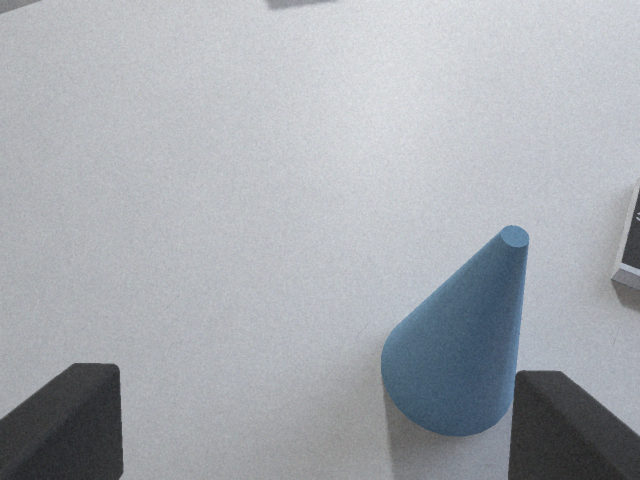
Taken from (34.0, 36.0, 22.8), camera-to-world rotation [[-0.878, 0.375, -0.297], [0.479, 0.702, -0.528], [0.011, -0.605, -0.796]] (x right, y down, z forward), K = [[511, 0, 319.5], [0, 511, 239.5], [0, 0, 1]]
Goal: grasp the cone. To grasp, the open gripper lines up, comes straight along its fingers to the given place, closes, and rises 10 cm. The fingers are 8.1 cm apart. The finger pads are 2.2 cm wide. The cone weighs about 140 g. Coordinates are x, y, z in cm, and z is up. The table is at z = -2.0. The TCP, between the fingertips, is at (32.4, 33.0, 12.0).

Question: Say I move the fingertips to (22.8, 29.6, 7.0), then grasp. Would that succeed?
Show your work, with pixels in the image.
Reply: Open fingertips: (388, 263) and (603, 267)
Their height above the table: 9.0 cm
Way in: clear.
The fingers overlap it by 2.0 cm from their tips.
Width at the pads: 2.1 cm
Once gripped, the pads press on it about 20° from head-on.
Weight: about 140 g
Center of mass: (461, 340)
The pads can hold that.
Answer: Yes
